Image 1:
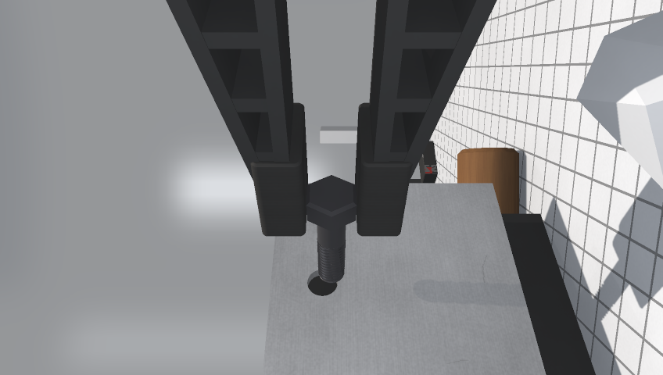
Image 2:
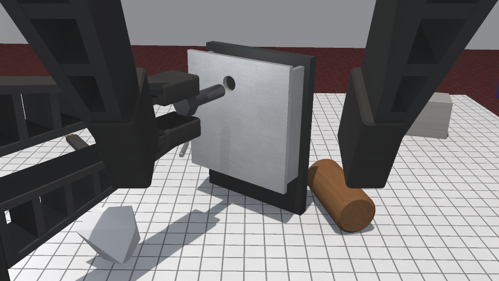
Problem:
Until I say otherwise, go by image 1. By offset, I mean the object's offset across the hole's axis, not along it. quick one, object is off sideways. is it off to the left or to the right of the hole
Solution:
to the right
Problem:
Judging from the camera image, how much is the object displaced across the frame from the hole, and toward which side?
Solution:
2.7 mm toward the right
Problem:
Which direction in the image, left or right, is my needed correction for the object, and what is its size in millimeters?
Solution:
Left, 2.7 mm
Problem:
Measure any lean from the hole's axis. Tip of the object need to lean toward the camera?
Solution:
No
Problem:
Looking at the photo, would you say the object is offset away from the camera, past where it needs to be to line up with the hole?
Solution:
No
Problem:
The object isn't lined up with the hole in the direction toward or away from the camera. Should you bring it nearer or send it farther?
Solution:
Farther
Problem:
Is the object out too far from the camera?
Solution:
No
